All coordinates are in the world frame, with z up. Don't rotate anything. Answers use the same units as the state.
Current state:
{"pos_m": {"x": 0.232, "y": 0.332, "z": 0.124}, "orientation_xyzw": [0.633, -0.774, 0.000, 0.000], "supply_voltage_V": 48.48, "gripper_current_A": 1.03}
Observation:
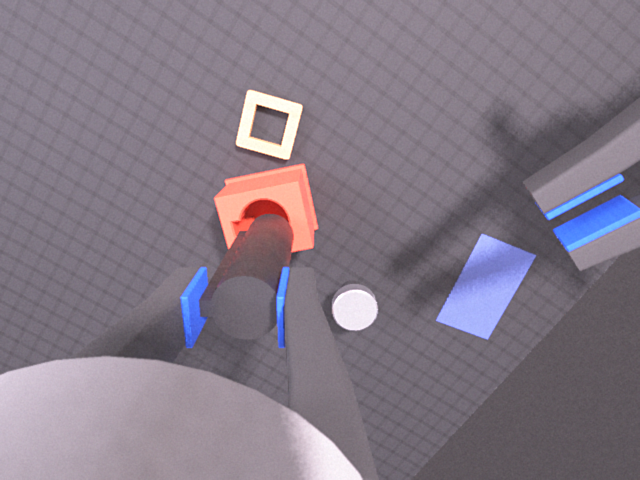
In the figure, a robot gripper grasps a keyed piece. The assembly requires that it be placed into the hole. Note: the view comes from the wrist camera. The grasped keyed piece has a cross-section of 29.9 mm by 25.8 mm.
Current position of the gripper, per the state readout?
{"x": 0.232, "y": 0.332, "z": 0.124}

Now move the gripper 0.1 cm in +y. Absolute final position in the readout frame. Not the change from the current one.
{"x": 0.232, "y": 0.333, "z": 0.124}
